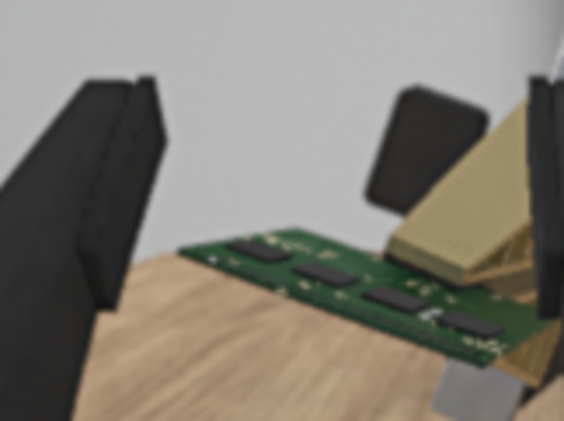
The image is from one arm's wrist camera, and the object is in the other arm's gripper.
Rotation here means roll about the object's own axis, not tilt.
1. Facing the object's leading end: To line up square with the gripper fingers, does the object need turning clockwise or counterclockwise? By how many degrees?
clockwise, 6 degrees

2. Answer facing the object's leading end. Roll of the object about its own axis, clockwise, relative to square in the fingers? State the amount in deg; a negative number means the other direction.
-6

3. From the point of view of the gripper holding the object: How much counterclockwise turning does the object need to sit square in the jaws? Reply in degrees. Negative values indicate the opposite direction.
+6

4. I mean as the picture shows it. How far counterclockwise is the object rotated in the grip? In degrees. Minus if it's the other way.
+6
